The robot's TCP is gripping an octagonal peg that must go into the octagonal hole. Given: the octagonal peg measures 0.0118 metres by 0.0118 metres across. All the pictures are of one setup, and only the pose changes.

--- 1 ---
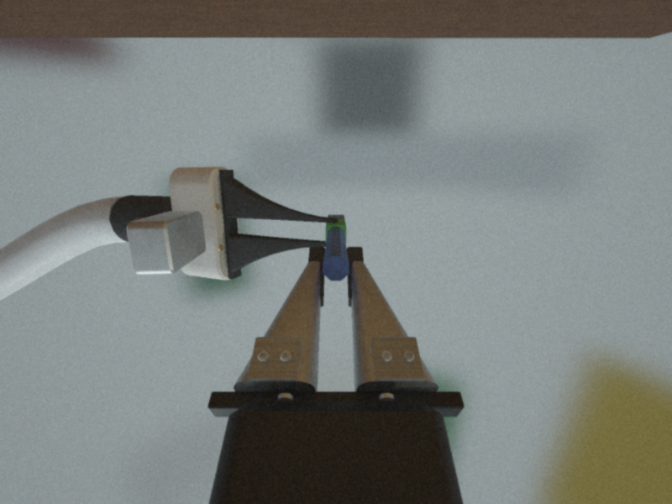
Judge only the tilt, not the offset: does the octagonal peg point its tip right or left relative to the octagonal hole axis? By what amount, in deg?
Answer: 0°
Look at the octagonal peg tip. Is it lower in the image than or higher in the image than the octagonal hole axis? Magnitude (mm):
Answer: 0.0 mm
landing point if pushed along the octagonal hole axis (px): (336, 235)
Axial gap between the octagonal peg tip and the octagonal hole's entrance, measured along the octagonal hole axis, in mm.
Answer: Can't tell exactly when looking along the axis: roughly 0 to 16 mm. A look from the side would help.

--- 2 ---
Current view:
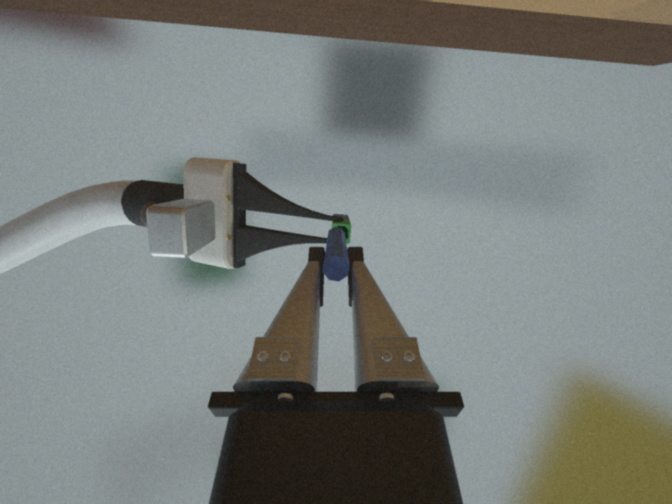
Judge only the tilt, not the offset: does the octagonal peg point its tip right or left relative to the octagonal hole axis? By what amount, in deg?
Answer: 0°
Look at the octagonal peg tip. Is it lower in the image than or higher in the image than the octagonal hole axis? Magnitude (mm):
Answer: higher, 1.2 mm
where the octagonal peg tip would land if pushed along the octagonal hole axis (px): (336, 232)
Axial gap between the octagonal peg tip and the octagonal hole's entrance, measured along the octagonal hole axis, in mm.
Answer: Can't tell exactly when looking along the axis: roughly 5 to 29 mm. A look from the side would help.
